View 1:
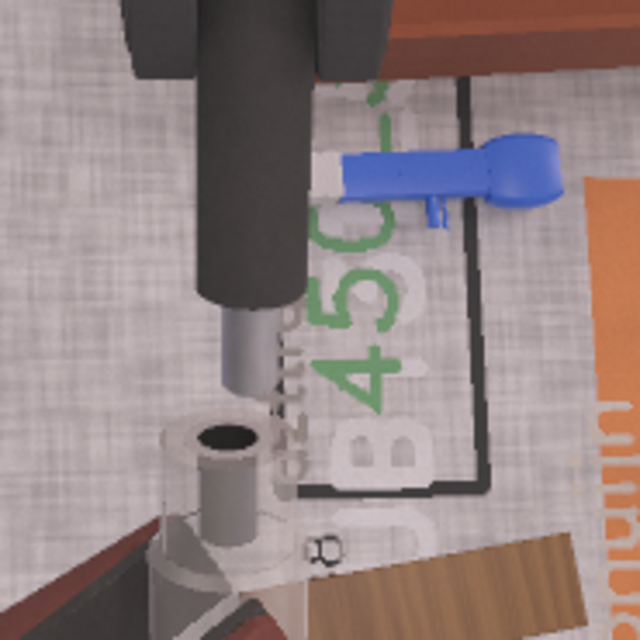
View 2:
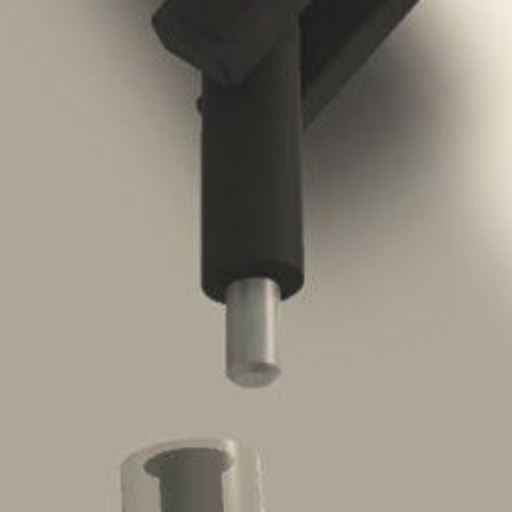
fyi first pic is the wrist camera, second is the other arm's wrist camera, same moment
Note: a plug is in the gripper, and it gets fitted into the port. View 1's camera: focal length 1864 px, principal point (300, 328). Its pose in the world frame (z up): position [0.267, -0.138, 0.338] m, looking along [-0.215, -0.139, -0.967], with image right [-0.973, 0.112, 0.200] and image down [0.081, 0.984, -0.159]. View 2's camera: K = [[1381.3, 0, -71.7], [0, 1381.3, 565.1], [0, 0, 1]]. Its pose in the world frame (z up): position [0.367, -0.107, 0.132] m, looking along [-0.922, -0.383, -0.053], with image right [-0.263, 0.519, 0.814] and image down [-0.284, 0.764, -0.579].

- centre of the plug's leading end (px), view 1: (249, 388)
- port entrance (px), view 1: (228, 437)
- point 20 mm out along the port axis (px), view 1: (227, 253)
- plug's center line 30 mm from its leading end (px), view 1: (254, 93)
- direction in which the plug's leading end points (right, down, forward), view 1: [-0.03, 0.89, 0.45]
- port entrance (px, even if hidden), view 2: (189, 464)
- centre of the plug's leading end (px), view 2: (253, 380)
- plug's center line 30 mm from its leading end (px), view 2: (250, 125)
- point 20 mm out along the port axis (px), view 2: (177, 287)
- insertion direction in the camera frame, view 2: [0.01, 0.96, -0.30]
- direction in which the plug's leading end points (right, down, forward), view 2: [-0.06, 0.96, -0.28]
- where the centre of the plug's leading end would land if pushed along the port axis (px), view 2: (260, 459)
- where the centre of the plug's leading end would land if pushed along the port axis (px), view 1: (249, 468)
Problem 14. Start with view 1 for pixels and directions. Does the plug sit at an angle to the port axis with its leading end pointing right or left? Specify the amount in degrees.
left, 1°
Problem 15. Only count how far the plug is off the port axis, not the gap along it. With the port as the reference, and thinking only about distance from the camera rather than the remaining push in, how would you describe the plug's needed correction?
Further from the camera
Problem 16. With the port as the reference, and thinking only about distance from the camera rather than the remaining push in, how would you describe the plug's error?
Closer to the camera than the target
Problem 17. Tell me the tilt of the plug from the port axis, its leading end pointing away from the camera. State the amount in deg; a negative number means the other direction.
+4
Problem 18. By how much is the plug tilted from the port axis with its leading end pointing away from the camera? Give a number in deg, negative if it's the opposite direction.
+4
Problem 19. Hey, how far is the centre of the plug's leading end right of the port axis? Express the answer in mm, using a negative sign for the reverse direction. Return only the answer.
+2.1
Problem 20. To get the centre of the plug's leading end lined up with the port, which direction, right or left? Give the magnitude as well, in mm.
left, 2.1 mm
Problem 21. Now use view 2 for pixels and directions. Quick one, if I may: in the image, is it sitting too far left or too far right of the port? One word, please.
right
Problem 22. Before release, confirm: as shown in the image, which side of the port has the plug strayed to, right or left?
Right
